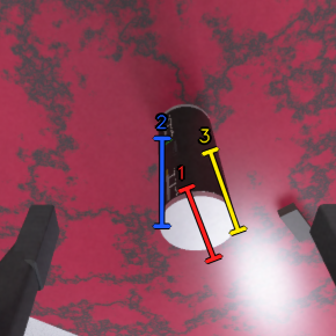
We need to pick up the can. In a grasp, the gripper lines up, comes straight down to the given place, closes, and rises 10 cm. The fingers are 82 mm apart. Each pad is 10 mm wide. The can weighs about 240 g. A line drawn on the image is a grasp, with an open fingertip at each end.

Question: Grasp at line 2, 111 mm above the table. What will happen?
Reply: A finger catches its edge, and pushes it aside.
